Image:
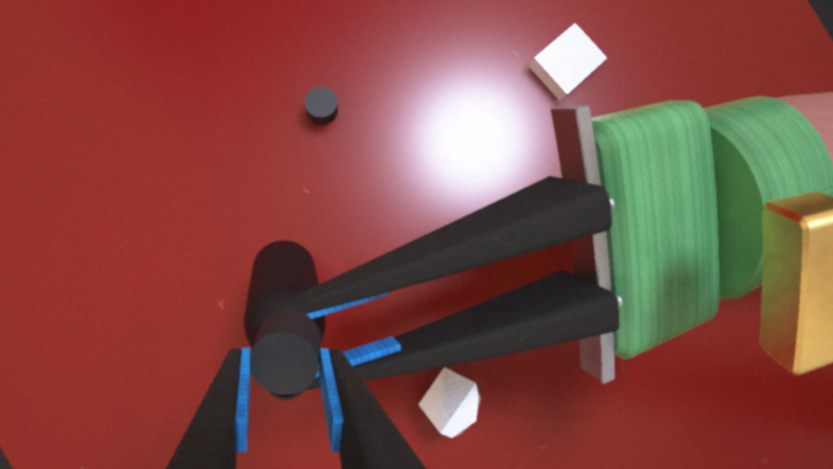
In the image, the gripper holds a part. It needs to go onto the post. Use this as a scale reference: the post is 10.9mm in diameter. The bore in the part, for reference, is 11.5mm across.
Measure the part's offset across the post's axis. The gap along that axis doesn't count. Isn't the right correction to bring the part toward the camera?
No

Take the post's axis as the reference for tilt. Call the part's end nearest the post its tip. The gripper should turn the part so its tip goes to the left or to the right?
So the tip goes to the left.

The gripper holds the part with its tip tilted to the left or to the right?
The tip is tilted to the right.

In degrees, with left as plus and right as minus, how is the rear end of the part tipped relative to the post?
+6°

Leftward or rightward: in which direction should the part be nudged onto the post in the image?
Leftward

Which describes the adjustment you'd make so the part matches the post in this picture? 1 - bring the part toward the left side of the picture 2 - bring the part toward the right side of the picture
1

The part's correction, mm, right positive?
-1.2 mm
